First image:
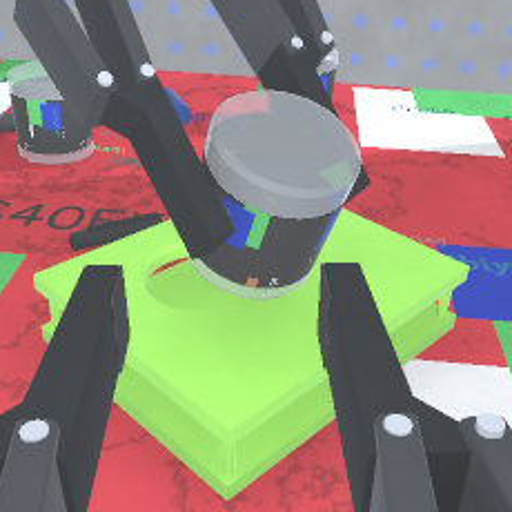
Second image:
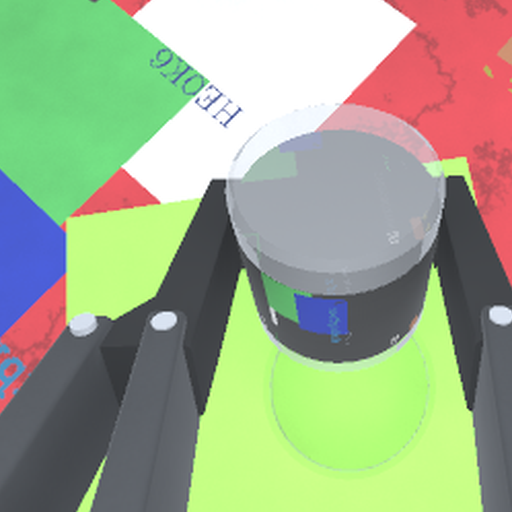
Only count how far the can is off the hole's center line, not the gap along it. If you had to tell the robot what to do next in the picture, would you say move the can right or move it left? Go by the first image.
I'd say move it left.

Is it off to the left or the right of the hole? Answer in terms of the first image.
right

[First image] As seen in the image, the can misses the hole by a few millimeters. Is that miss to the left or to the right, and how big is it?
To the right, 16.8 mm

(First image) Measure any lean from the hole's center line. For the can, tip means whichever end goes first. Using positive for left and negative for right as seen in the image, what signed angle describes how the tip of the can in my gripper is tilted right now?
11°

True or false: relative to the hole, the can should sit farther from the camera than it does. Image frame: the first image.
True

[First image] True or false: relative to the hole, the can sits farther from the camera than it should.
False

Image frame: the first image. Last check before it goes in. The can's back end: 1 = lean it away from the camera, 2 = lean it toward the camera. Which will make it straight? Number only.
1

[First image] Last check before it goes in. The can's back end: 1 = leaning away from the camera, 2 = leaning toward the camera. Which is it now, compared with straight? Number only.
2

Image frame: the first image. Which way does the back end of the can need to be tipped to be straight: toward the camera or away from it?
The back end needs to be tipped away from the camera.
